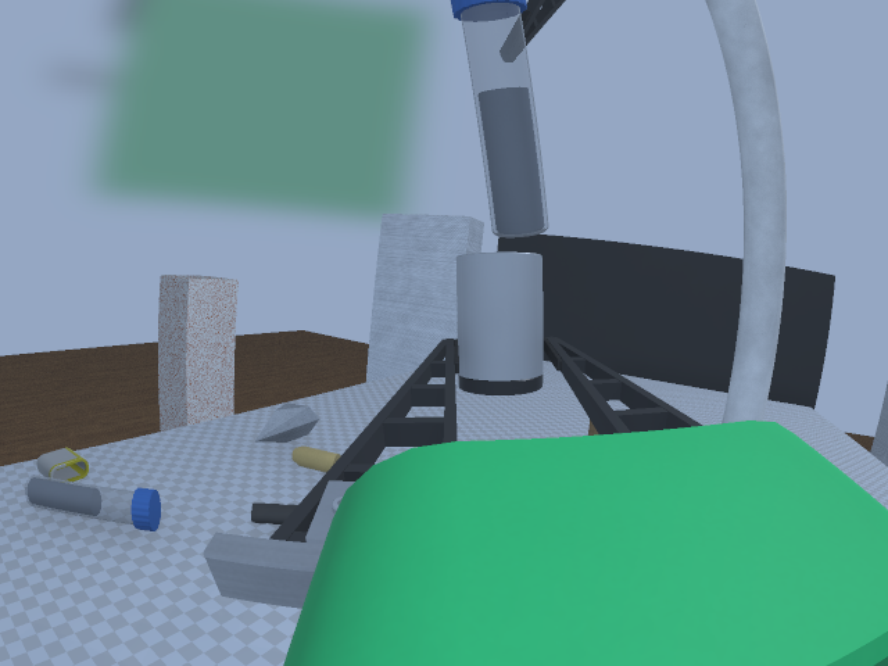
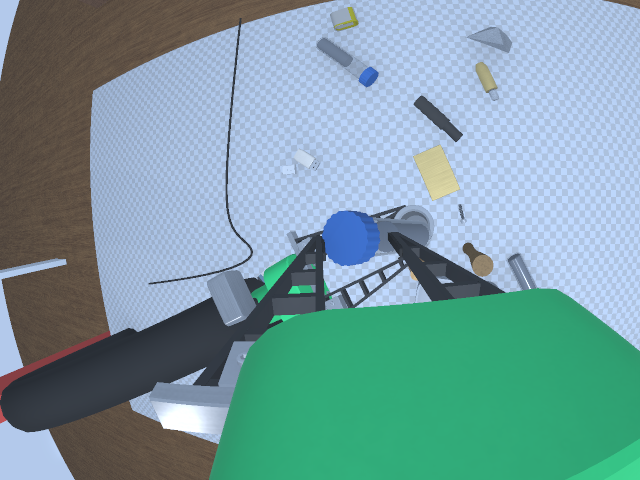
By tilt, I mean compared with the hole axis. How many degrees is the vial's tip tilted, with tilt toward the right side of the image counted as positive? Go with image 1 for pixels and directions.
5°

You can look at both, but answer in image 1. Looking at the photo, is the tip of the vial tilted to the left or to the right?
To the right.

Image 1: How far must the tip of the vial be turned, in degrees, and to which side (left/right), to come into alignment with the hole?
5 degrees, left

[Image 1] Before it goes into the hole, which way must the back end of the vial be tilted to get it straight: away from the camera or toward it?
The back end must be tilted 19° away from the camera.

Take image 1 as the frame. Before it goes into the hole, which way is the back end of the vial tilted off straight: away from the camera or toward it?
The back end is tilted 19° toward the camera.

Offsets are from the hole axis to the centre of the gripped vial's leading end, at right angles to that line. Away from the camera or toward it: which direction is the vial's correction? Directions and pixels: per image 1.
Toward the camera.

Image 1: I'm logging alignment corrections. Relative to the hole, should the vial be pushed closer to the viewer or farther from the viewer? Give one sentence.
It should be pushed closer to the viewer.

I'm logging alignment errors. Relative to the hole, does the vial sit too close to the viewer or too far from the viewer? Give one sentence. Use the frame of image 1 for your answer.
It sits too far from the viewer.

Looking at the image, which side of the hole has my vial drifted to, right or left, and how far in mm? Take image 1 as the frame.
Right, 8 mm

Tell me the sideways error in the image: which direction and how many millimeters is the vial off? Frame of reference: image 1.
Right, 8 mm
